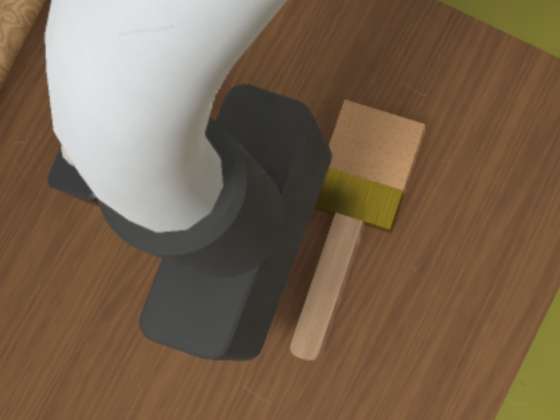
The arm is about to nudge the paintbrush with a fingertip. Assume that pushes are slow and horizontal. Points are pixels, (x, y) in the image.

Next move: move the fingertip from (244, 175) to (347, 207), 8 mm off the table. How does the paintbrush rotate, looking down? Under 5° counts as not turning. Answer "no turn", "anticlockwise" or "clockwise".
no turn
